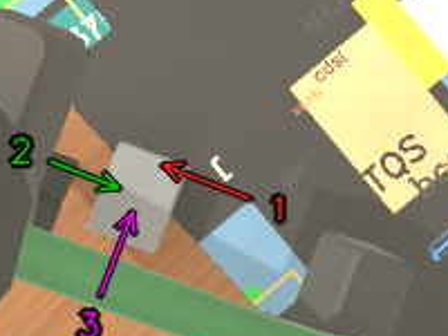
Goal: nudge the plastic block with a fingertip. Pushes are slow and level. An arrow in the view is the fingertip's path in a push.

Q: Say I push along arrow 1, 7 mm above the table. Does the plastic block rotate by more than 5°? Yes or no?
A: Yes
